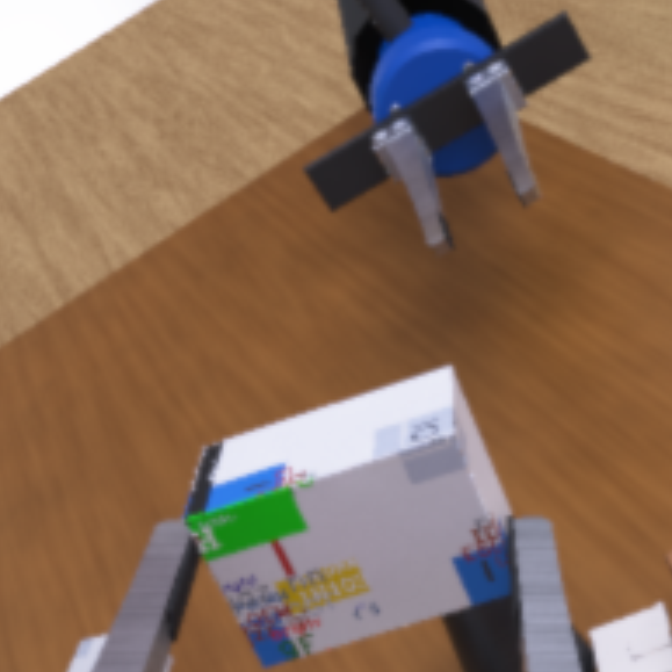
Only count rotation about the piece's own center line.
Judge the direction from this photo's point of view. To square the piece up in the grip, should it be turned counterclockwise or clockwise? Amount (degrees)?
20 degrees clockwise
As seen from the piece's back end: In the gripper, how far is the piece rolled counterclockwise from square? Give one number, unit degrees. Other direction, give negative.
+20
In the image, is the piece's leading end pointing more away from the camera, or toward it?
Away
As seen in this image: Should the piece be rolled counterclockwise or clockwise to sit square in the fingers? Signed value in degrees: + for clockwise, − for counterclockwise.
+20
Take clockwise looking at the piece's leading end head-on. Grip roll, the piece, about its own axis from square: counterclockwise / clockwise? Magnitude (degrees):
20 degrees clockwise
